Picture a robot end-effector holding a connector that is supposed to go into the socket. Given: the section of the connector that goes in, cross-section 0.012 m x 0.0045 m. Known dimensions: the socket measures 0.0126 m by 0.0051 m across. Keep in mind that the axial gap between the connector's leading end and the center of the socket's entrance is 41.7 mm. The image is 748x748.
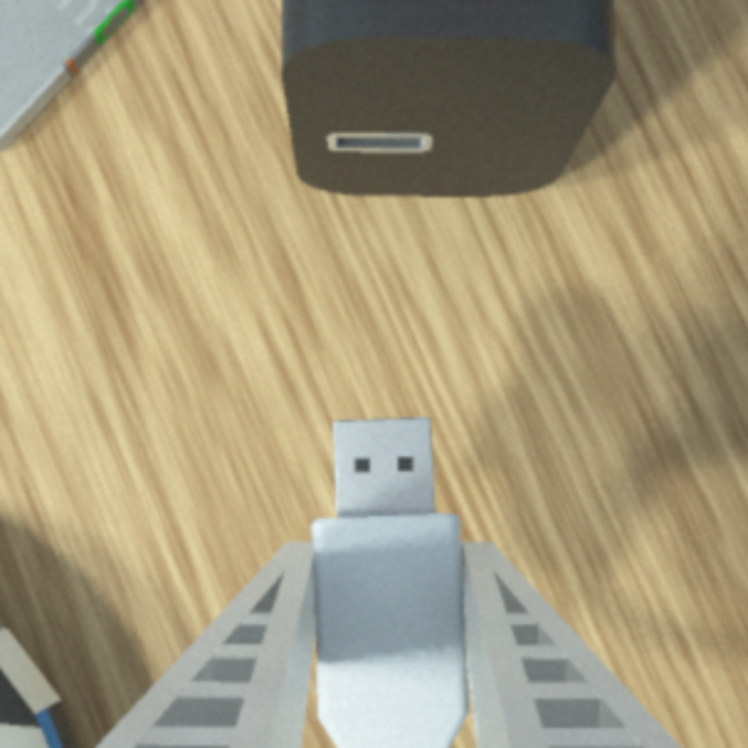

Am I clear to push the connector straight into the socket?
Not yet. Swing the connector's back end 2° left, pivoting on its tip. Move the connector 0.017 m away from the camera. Then slide it straight in.
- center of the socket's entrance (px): x=379, y=142
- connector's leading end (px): x=382, y=420
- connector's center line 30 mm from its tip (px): x=392, y=667
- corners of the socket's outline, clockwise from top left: x=335, y=136, x=424, y=136, x=422, y=148, x=336, y=148
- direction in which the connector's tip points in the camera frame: [-0.04, -0.99, 0.15]
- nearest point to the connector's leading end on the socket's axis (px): x=379, y=433
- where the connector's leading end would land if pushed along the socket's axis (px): x=382, y=98
